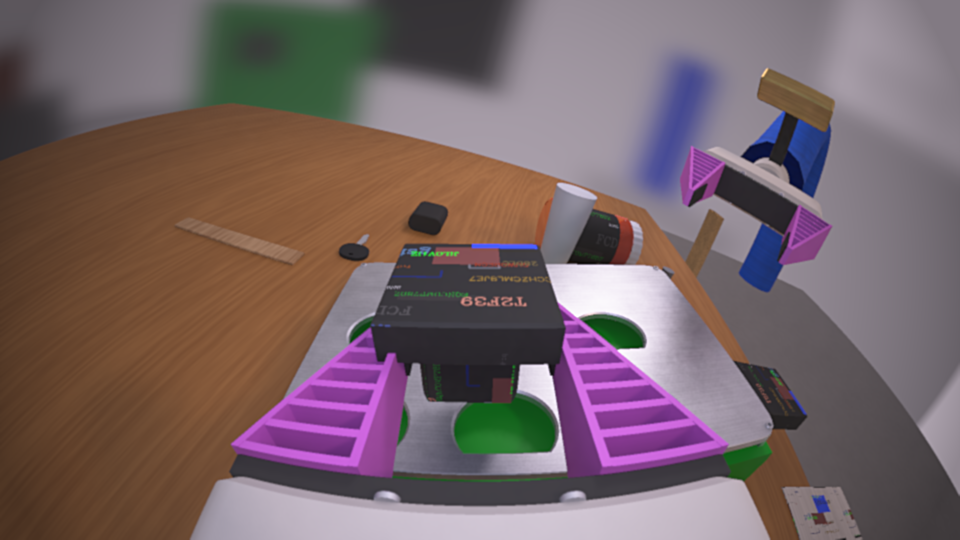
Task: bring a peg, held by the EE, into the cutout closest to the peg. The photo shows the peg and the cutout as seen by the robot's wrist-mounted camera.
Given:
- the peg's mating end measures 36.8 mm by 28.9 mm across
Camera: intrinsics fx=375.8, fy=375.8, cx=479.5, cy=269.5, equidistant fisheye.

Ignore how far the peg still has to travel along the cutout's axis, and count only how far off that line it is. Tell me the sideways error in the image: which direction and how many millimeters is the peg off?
Left, 14.4 mm
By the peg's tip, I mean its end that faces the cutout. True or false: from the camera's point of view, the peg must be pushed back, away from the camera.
False
